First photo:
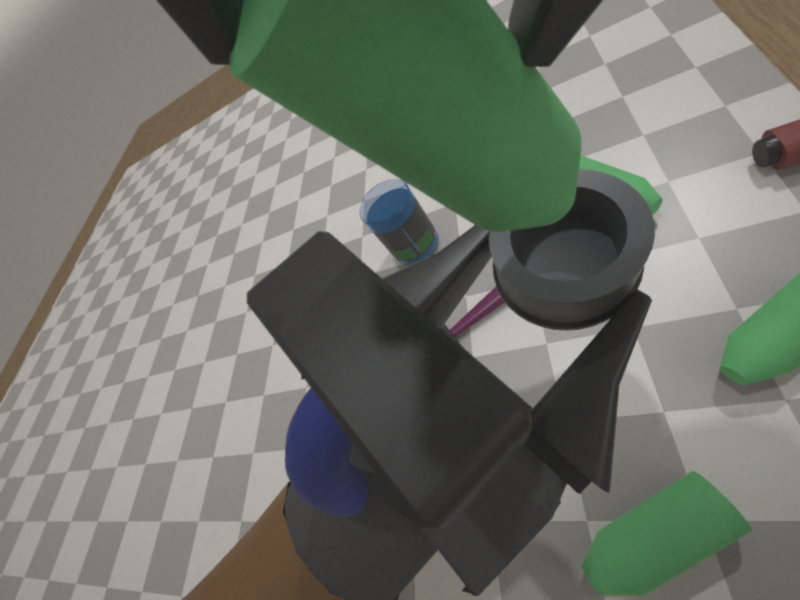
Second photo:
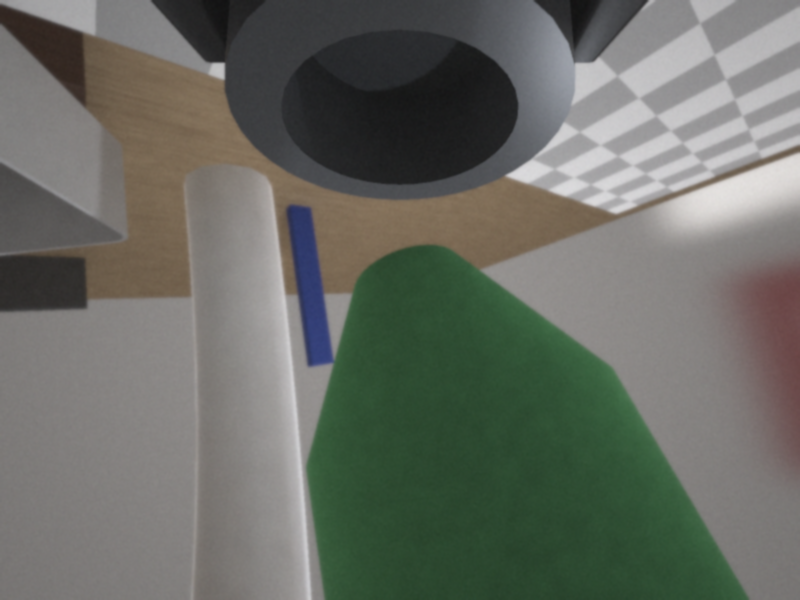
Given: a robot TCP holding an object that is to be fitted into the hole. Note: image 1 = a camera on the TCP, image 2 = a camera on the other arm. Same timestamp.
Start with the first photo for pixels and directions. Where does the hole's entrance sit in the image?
(565, 231)

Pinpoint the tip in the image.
(548, 201)

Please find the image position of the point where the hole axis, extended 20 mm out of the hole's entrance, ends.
(569, 189)

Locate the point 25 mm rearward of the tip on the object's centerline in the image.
(489, 148)

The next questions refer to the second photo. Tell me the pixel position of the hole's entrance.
(399, 130)

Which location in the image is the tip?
(408, 280)

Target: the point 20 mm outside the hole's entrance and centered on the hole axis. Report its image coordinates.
(399, 275)

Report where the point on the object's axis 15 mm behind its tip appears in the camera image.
(455, 416)

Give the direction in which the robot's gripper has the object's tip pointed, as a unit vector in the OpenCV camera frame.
[-0.27, -0.84, 0.47]

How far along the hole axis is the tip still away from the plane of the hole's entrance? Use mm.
22.1 mm

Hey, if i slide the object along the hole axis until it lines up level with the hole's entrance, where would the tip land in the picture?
(407, 99)

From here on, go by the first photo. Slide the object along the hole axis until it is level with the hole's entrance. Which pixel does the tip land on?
(548, 245)

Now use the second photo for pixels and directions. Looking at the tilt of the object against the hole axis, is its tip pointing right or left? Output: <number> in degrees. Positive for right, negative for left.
-16

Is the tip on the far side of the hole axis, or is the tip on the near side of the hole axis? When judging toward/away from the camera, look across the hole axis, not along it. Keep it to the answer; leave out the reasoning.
Near side

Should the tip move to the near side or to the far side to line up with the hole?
Far side

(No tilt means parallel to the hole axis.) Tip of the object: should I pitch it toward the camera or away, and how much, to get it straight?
Toward, 20°

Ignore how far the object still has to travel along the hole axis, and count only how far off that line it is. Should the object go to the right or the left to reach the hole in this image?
The left

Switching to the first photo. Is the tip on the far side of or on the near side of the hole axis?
Near side

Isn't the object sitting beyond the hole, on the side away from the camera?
No

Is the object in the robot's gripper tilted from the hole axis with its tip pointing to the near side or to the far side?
Far side
